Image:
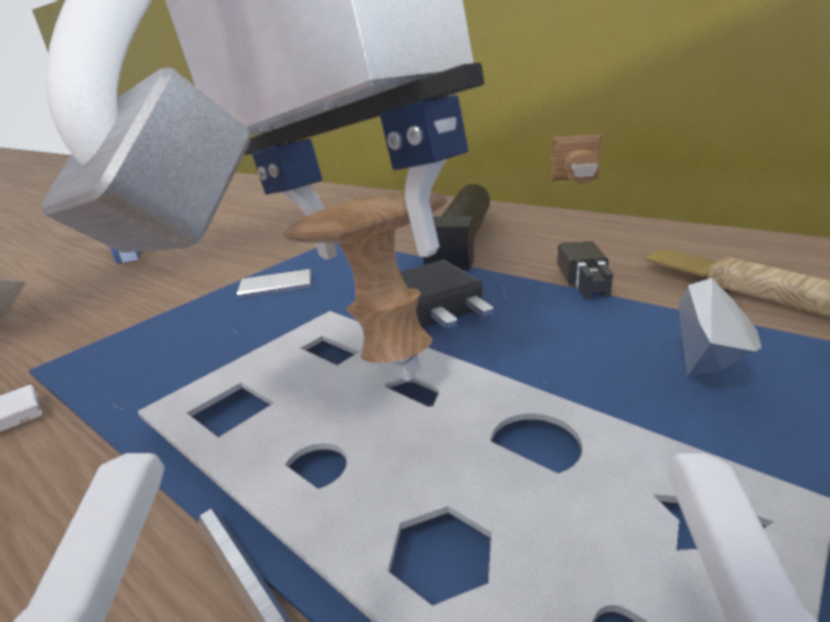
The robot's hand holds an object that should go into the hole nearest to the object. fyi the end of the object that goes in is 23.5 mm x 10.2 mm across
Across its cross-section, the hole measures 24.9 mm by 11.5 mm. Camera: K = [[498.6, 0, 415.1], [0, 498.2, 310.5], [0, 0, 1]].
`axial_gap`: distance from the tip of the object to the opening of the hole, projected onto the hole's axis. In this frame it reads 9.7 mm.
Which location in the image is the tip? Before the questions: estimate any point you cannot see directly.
[401, 369]
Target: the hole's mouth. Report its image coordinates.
[415, 388]
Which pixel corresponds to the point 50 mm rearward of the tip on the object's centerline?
[369, 249]
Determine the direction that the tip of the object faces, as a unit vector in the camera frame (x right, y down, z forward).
[0.23, 0.93, 0.28]
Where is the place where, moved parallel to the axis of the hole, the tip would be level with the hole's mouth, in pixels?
[404, 389]
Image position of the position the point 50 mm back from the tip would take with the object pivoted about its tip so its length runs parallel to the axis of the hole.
[388, 253]
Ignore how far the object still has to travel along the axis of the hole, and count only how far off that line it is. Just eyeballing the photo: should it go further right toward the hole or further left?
It should go further right.
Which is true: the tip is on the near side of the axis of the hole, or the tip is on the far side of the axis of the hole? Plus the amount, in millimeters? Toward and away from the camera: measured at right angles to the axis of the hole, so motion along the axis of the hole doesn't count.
far side, 0.6 mm
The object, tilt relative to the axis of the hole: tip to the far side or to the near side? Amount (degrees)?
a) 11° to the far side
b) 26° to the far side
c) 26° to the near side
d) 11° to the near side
d
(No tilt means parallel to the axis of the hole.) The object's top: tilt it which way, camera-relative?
Toward the camera.
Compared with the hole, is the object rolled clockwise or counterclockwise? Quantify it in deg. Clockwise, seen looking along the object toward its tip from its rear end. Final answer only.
clockwise, 13°
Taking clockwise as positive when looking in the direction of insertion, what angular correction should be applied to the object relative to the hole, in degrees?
-13°
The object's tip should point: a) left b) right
a
